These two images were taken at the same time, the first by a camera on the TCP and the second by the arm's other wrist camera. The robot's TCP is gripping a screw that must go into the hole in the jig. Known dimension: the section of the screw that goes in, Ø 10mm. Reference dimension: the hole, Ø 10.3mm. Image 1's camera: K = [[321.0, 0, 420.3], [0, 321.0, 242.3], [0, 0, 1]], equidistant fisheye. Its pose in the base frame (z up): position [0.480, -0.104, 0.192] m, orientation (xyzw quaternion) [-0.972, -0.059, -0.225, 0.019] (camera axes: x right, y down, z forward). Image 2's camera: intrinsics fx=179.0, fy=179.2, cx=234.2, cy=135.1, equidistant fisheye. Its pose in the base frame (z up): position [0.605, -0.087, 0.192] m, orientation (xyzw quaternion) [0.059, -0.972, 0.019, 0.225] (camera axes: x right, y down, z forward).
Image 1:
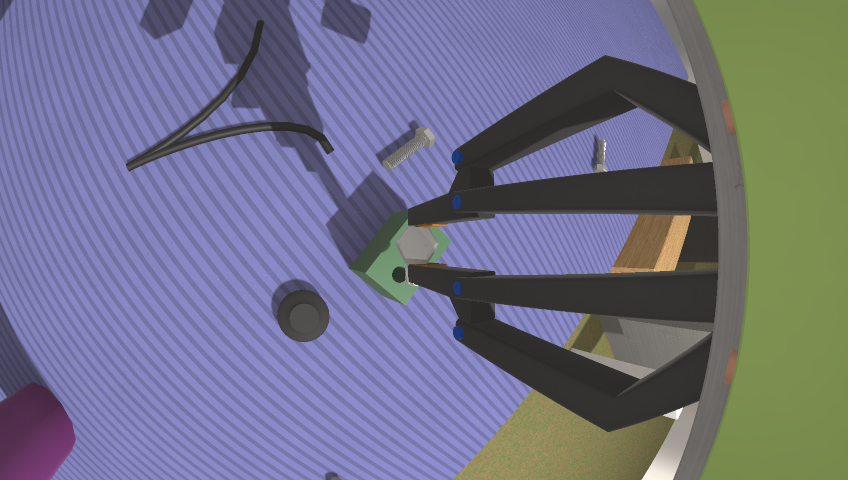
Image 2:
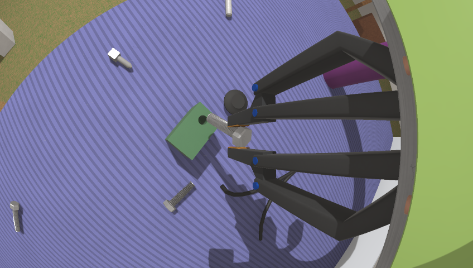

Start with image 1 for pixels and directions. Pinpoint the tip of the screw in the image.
(413, 278)
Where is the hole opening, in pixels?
(399, 274)
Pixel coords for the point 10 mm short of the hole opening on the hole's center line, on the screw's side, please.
(406, 276)
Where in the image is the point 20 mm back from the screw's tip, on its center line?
(415, 264)
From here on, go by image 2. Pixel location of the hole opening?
(202, 120)
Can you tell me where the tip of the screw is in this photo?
(210, 117)
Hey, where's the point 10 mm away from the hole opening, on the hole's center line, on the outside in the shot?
(205, 119)
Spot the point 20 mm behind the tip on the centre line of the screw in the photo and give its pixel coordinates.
(224, 126)
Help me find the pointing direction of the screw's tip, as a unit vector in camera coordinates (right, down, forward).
[-0.68, -0.42, 0.60]
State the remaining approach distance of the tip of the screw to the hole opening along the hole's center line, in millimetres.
23.0 mm
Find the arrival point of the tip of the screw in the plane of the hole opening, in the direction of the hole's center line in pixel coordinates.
(203, 120)
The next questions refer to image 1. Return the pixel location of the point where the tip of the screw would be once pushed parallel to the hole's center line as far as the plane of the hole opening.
(398, 274)
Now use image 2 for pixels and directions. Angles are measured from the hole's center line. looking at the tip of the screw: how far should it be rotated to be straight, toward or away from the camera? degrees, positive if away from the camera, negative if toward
+13°
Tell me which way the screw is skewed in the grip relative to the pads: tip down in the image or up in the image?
Up
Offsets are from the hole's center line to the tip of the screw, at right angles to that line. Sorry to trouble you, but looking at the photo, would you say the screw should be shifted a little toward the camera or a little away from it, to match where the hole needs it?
toward
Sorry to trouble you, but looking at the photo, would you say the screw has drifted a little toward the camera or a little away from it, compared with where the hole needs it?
away
